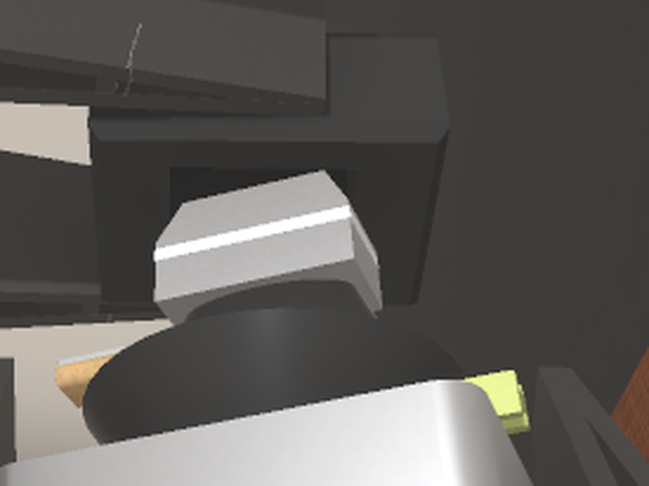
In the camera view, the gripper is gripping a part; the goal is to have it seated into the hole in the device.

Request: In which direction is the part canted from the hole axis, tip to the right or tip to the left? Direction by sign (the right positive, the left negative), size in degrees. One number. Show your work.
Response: Tip at (264, 206)
30 mm back along its center line: (278, 473)
If it were straight, that would be at (270, 467)
The difference has a component of 7.3 px to the right
At about 10.59 px/mm, that's 7.3 / 10.59 = 0.7 mm
Its rear end leans asin(0.7 / 30) = 1° that way, so its tip points to the left
Final answer: -1

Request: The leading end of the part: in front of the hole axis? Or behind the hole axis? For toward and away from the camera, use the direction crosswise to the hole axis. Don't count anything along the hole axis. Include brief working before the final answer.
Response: Tip at (264, 206), hole at (261, 199)
Gap along the axis ≈ 9.3 mm
Pushed straight in, it lands at (263, 140)
Its miss has a component of 58.4 px toward the viewer
Scale that way ≈ 5.34 px/mm
Offset = 58.4 / 5.34 = 10.9 mm
Final answer: in front

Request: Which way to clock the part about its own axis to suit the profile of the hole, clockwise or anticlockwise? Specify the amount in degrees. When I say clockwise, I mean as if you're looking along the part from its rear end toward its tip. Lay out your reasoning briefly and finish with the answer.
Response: Across its tip, its midline runs from (196, 222) to (334, 190)
Matched to the hole, that would run from (191, 207) to (337, 205)
So it's rolled about 21° anticlockwise
Final answer: clockwise, 21°

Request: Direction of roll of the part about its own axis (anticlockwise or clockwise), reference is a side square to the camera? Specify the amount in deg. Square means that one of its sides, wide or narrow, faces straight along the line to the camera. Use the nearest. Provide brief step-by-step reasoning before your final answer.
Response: Across its tip, its midline runs from (196, 222) to (334, 190)
Square to the camera, that would run from (191, 210) to (338, 202)
So it's rolled about 17° anticlockwise
Final answer: anticlockwise, 17°

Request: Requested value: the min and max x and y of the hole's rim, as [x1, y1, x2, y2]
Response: [166, 167, 358, 229]

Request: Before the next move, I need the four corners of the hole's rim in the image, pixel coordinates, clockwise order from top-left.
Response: (166, 167), (358, 169), (351, 229), (167, 227)

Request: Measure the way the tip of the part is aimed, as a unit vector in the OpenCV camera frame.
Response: [-0.03, -0.69, 0.72]

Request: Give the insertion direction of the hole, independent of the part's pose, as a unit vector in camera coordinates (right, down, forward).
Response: [0.00, -0.66, 0.75]
